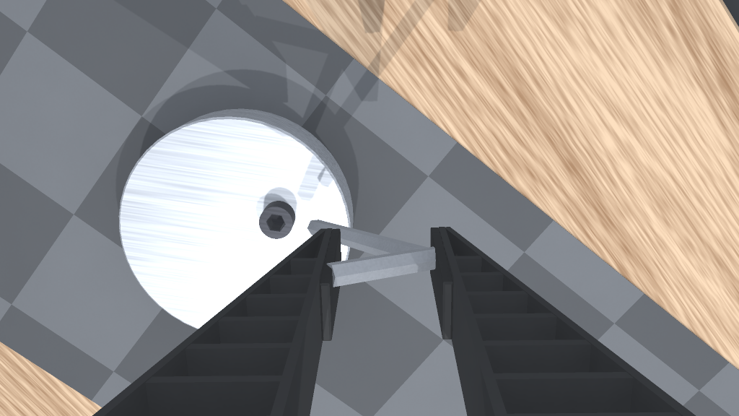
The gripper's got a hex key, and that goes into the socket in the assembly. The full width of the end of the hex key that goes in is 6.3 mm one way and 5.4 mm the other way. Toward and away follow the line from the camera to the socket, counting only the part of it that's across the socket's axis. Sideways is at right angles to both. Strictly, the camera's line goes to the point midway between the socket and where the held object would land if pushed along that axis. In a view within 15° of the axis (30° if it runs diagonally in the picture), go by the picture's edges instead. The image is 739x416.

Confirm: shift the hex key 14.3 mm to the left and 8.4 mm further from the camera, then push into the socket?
No. Tilt the hex key's back end 20.9° to the left and 21.8° further from the camera, pivoting on its tip. Twist it 9.6° clockwise, as seen from its back end. Then make that move, and push it straight in.

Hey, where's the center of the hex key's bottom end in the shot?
(314, 227)

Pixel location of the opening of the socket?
(275, 222)

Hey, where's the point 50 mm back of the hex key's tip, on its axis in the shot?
(375, 244)

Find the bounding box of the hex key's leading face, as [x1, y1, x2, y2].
[307, 219, 321, 234]

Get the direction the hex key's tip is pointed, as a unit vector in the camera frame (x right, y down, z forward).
[-0.45, -0.07, 0.89]

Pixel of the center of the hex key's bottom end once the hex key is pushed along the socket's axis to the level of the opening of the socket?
(317, 218)
